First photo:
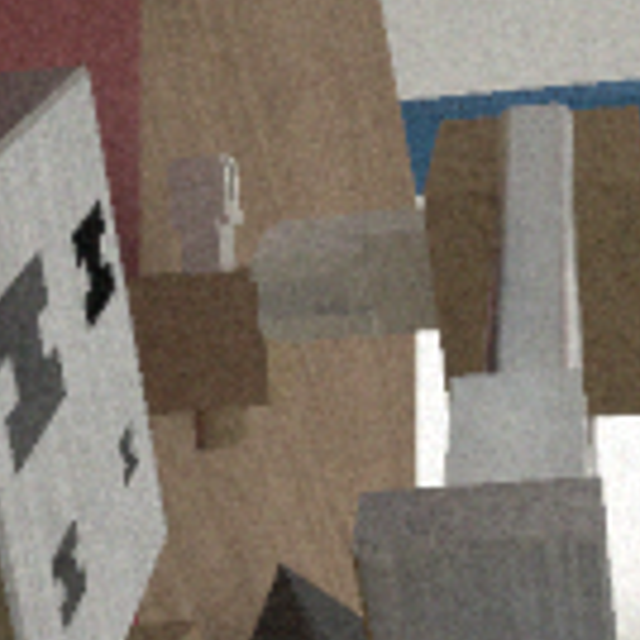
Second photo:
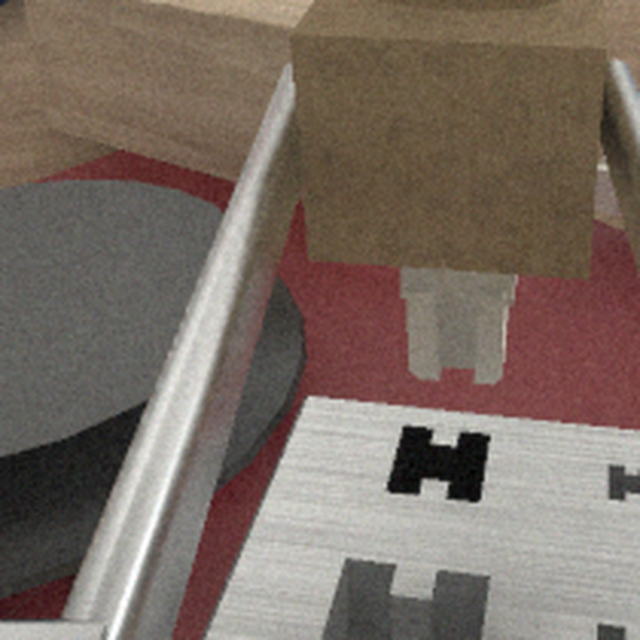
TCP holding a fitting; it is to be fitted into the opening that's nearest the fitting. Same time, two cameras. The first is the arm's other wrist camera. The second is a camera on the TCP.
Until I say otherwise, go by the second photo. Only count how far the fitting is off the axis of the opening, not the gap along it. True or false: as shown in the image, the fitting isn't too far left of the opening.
True
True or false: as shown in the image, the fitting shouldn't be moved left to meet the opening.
False
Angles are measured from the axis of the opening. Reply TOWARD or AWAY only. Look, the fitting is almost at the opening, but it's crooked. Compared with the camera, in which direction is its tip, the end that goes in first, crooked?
AWAY
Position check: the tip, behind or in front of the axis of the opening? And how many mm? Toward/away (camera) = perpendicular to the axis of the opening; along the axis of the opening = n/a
4.2 mm in front
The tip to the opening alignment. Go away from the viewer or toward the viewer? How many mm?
4.2 mm away
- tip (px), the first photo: (261, 281)
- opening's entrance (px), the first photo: (94, 263)
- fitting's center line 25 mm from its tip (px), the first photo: (430, 268)
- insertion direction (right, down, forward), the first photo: [-1.00, 0.09, 0.00]
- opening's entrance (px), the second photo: (439, 462)
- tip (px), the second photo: (460, 357)
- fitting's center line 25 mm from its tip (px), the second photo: (460, 217)
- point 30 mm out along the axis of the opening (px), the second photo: (439, 313)
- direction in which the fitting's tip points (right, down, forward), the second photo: [0.00, 0.89, 0.45]
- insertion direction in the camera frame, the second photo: [-0.01, 0.91, 0.42]
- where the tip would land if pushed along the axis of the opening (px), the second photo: (459, 481)
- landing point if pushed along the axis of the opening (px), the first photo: (92, 297)
